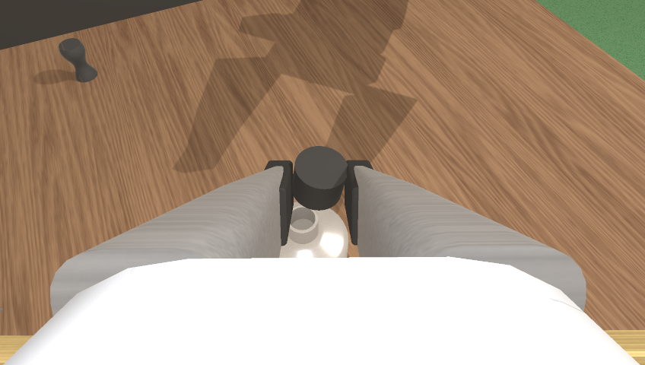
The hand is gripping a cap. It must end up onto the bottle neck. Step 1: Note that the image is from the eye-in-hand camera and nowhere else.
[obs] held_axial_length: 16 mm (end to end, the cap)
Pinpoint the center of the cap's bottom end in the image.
x=316, y=189

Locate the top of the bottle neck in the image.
x=302, y=218

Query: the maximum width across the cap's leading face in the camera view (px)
50 px

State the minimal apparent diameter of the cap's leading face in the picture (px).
41 px

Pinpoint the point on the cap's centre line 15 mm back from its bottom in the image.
x=321, y=167

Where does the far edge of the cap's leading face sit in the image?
x=315, y=169

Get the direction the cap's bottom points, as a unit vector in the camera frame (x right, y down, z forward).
[-0.14, 0.57, 0.81]

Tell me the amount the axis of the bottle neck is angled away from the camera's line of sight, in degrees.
31°

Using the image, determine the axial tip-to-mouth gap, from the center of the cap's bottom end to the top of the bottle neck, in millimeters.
33.3 mm

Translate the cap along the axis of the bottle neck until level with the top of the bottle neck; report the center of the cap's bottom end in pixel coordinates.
x=317, y=228

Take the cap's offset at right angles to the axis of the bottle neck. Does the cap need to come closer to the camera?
No.

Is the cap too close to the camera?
Yes.

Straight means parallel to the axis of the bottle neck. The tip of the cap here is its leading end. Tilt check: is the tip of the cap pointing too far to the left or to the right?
left

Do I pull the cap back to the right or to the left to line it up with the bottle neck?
left

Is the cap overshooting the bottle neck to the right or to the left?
right

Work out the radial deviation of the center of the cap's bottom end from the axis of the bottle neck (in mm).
9.4 mm
